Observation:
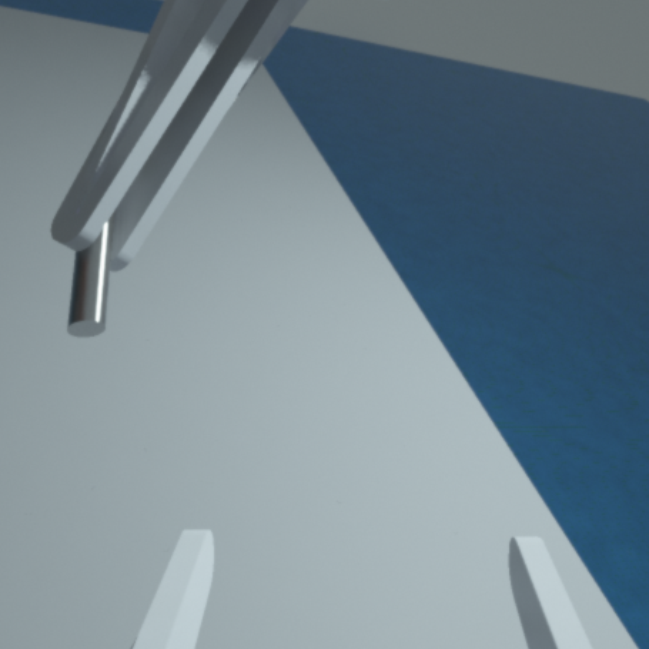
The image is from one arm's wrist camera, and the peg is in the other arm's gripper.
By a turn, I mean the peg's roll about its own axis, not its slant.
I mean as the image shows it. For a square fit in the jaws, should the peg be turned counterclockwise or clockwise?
clockwise

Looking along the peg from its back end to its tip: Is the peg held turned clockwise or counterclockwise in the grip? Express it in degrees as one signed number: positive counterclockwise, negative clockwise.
-18

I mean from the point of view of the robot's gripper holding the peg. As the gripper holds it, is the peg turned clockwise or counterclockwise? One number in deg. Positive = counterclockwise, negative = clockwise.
-18

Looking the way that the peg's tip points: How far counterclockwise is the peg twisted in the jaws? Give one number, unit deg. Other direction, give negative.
-18
